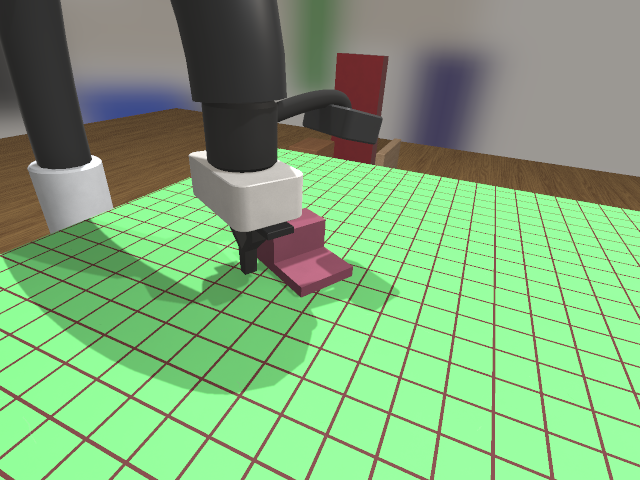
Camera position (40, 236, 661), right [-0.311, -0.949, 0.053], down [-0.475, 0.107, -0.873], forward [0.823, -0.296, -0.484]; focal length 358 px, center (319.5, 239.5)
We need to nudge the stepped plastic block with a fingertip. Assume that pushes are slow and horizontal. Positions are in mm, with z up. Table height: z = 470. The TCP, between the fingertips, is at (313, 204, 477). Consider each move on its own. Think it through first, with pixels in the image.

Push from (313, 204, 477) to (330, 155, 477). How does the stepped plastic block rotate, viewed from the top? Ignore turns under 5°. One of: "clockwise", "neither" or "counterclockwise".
Center of mass: (296, 246)
Path: (248, 270) to (295, 254)
Looking along the push, its line passes 1 mm left of the center of mass.
That leaves almost no lever to turn it.
Answer: neither

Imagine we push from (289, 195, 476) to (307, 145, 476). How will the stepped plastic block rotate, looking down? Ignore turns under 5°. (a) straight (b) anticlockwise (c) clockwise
Center of mass: (296, 246)
Path: (263, 285) to (313, 266)
Looking along the push, its line passes 25 mm right of the center of mass.
Pushing on the right turns it counterclockwise.
Answer: b
